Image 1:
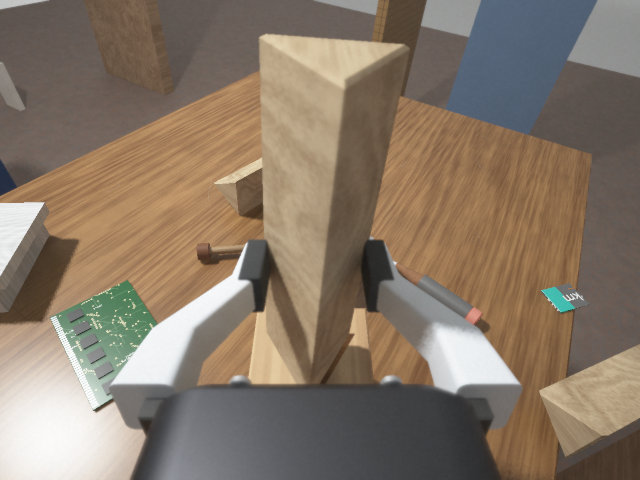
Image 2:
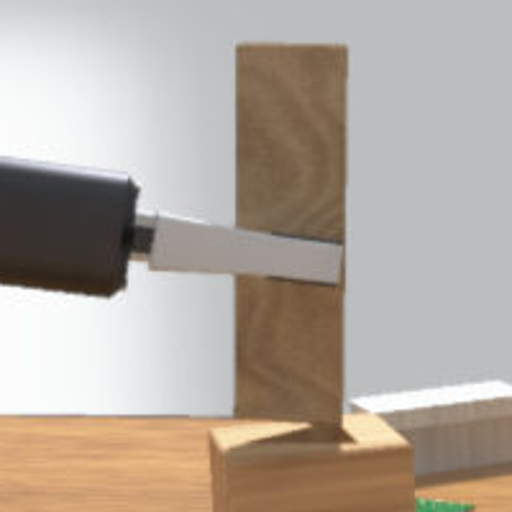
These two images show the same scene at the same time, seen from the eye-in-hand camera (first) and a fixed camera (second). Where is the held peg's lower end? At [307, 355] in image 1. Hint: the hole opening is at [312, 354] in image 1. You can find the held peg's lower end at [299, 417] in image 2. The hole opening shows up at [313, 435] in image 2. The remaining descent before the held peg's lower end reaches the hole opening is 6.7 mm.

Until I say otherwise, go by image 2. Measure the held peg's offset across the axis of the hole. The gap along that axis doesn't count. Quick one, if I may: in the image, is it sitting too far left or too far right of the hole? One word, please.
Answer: left
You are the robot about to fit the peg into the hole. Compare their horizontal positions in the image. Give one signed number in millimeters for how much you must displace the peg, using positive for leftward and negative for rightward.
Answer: -5 mm
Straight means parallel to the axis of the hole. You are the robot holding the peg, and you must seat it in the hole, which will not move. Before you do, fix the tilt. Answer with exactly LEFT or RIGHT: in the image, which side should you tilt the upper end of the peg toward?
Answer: LEFT
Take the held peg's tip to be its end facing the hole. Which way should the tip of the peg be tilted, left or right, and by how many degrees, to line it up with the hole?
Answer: Right, 4 degrees
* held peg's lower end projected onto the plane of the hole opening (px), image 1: [306, 362]
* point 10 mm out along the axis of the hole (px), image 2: [311, 409]
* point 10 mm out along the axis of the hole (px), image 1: [314, 344]
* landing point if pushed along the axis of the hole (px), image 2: [300, 435]
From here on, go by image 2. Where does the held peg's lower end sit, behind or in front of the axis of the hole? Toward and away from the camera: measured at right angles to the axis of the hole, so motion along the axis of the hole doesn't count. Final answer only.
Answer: behind
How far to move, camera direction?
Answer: 2 mm toward the camera.
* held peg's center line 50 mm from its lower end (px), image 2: [300, 284]
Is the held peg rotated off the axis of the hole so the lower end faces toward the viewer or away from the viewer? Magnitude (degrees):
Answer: toward, 1°
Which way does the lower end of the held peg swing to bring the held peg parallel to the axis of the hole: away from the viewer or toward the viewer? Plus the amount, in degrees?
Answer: away, 1°
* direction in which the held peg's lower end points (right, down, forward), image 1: [-0.07, 0.75, 0.65]
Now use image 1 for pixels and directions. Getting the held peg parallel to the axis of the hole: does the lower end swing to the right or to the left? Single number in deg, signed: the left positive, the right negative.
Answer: 0
